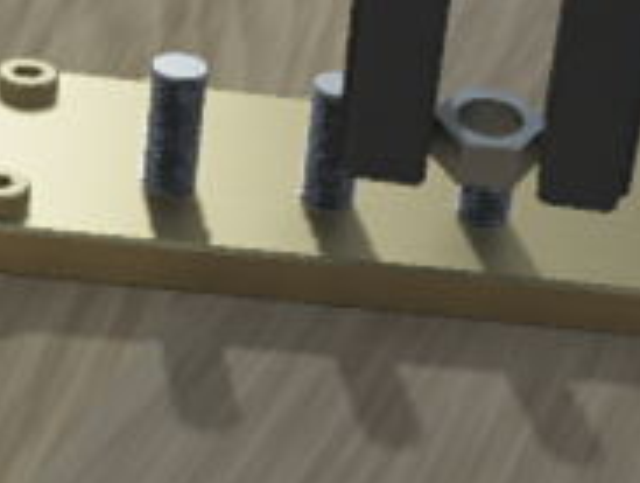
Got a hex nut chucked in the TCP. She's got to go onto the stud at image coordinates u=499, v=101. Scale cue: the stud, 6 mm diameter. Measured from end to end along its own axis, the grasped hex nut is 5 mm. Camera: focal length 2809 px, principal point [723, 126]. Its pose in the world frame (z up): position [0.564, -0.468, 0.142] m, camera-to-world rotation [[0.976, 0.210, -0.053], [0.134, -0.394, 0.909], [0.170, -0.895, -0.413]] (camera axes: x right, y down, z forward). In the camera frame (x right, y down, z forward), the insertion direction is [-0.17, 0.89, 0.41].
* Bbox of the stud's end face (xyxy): [471, 89, 526, 113]
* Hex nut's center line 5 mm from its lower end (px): [489, 118]
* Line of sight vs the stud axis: 65°
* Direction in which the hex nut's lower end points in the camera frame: [-0.18, 0.82, 0.55]
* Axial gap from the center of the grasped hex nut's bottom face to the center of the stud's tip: 2.1 mm
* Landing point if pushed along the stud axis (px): [480, 179]

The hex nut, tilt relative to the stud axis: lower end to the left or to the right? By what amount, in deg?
1° left

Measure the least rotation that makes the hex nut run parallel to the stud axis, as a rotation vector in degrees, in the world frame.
[-9, -2, 0]

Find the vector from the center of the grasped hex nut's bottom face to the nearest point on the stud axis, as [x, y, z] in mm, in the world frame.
[-2.0, 18.6, 0.0]

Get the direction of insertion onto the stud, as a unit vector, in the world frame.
[0.00, 0.00, -1.00]

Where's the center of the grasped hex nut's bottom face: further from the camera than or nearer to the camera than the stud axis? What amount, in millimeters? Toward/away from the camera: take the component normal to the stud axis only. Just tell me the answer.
18.7 mm nearer

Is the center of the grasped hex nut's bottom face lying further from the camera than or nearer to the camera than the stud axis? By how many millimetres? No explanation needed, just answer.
18.7 mm nearer

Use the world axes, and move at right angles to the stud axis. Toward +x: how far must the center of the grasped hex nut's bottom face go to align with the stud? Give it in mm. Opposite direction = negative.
-2.0

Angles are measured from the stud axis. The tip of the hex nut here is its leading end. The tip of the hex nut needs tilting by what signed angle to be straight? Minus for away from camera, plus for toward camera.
+9°
